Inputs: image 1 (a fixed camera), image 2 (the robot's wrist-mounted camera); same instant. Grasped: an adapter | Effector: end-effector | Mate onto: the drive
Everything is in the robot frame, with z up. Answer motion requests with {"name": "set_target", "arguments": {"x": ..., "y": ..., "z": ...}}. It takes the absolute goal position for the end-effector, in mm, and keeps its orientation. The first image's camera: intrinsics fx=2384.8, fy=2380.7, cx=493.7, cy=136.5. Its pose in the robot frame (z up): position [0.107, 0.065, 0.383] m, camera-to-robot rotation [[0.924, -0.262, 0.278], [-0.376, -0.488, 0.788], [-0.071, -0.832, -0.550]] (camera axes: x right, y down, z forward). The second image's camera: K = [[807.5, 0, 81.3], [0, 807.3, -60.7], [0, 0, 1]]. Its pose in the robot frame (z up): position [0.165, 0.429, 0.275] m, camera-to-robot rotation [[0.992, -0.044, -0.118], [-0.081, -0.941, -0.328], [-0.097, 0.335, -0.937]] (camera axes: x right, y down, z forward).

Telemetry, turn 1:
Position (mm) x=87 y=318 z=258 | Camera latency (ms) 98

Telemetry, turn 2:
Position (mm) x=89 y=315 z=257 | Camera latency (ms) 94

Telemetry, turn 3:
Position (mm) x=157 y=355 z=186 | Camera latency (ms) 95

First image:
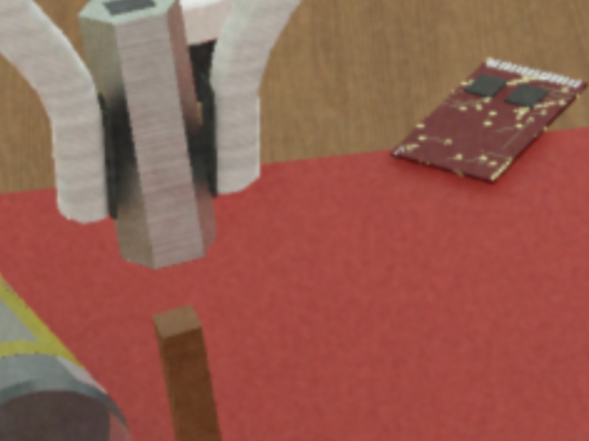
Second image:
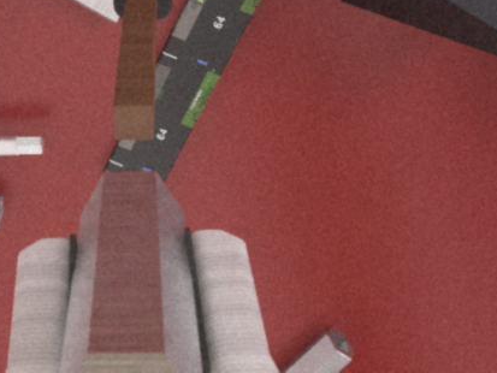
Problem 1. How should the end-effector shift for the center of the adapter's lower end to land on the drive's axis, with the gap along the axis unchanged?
{"name": "set_target", "arguments": {"x": 157, "y": 359, "z": 186}}
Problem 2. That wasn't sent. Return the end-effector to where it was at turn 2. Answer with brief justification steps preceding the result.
Now at x=157 y=355 z=186
Move by x=-68 y=-40 z=71
x: 157 - 68 = 89
y: 355 - 40 = 315
z: 186 + 71 = 257
Answer: {"name": "set_target", "arguments": {"x": 89, "y": 315, "z": 257}}
